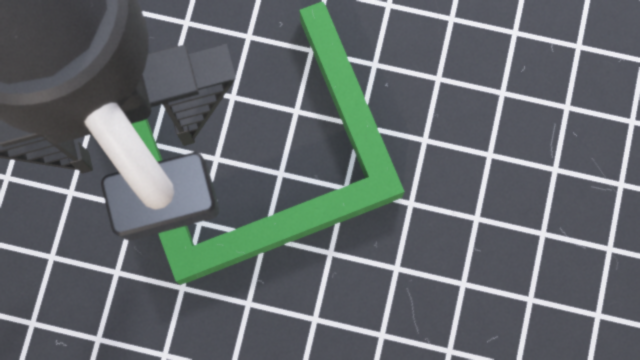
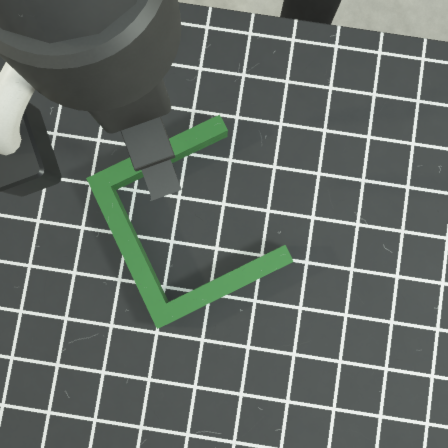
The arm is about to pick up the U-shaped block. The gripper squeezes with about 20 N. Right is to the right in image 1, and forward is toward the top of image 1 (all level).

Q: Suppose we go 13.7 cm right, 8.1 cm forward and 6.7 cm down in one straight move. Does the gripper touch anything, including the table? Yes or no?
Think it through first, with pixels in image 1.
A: Path of the gripper's tip: (136, 148) to (379, 48)
Height above the table: 6.6 cm to -0.1 cm
After 11.8 cm, a finger hits the U-shaped block at (353, 73).
Answer: Yes
